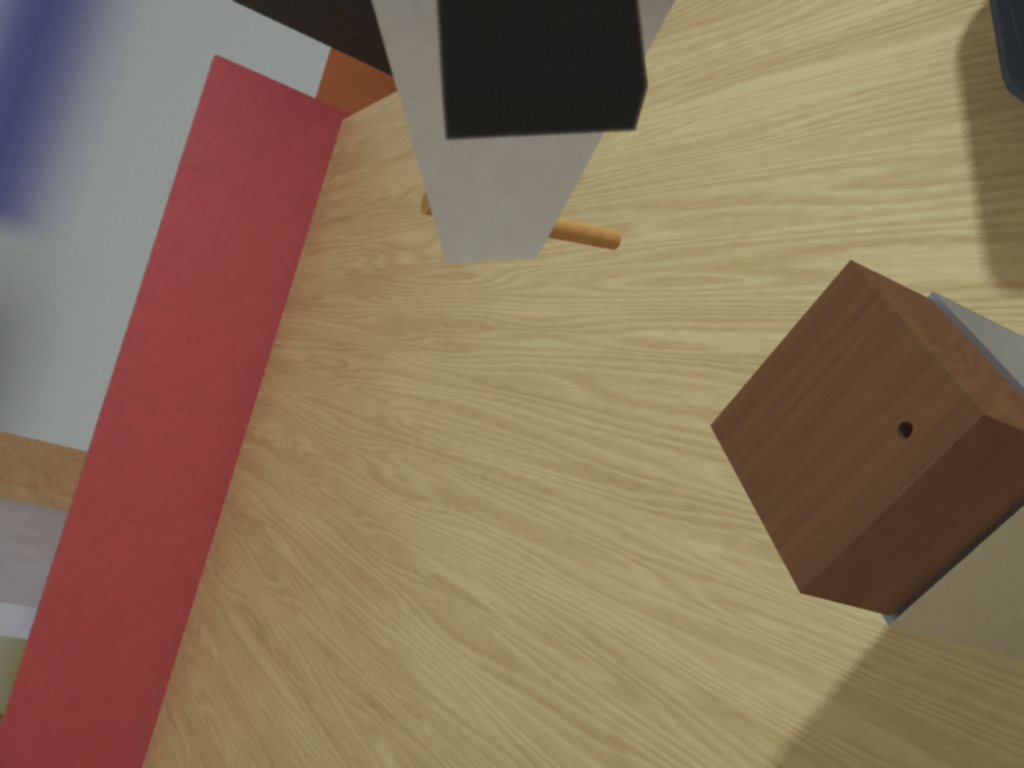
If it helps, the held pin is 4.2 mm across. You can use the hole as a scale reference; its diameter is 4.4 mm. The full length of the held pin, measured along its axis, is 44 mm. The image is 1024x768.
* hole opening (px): (904, 430)
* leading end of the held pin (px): (615, 240)
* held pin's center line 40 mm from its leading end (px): (445, 207)
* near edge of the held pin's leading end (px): (620, 241)
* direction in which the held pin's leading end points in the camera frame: [0.85, 0.08, 0.52]

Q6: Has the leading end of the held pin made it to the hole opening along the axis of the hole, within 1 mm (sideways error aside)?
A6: no
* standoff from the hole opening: 83.4 mm
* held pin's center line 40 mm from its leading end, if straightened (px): (448, 167)
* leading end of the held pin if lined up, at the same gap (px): (627, 322)
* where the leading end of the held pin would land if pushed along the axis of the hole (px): (880, 355)

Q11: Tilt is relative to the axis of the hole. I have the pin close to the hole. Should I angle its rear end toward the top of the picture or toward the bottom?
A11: Top

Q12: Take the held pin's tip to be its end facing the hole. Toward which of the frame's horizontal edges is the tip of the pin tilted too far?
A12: Toward the top edge

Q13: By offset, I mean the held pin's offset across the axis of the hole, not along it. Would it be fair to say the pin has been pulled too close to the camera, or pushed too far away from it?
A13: pushed

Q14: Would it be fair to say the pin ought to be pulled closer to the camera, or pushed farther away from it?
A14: pulled

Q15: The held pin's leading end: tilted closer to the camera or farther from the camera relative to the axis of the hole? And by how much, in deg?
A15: farther, 6 degrees

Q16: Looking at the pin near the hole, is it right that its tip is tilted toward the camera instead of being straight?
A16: No
